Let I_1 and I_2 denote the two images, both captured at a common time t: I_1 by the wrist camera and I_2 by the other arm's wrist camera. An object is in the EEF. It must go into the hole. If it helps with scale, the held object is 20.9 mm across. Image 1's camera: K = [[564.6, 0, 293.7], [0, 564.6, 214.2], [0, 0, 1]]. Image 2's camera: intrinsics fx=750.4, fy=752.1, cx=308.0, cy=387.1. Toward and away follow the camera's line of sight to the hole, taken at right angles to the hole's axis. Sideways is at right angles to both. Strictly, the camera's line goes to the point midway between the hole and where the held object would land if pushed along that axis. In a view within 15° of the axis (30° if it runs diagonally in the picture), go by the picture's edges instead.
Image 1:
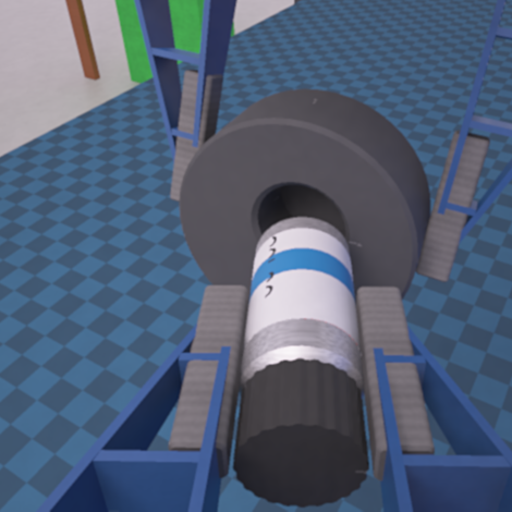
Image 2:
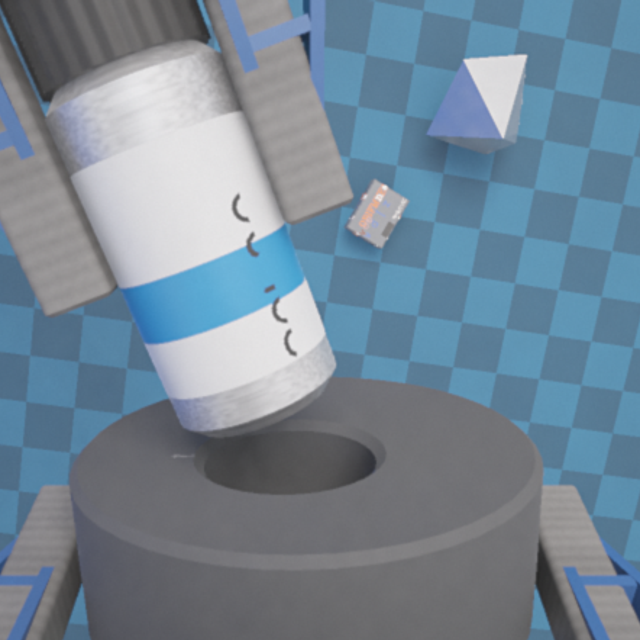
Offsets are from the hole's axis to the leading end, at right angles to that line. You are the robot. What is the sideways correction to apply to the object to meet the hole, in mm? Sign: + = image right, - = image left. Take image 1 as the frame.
-3.5 mm
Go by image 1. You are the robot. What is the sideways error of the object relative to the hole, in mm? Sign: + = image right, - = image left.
+3.5 mm
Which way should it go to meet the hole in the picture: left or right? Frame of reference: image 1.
Left
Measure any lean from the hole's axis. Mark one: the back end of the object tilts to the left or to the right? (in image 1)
right
